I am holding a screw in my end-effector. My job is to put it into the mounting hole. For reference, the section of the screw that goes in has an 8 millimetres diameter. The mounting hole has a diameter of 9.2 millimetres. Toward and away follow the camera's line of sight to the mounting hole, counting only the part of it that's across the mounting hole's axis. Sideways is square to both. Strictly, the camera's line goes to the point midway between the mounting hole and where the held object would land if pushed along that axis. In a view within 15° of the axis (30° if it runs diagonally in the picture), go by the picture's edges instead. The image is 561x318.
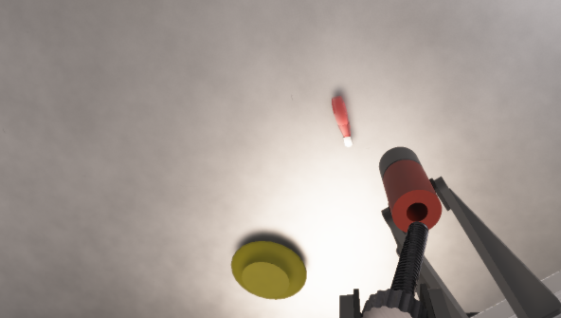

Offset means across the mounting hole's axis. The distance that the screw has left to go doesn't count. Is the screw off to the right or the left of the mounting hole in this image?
The left
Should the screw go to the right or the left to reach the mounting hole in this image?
The right
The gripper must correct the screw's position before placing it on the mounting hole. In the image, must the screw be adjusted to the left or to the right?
To the right
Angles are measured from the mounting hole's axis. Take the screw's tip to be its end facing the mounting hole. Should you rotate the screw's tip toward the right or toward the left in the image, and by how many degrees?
Toward the left, 20°
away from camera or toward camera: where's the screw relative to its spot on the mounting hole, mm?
toward camera, 5.0 mm
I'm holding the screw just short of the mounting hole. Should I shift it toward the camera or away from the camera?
I should shift it away from the camera.
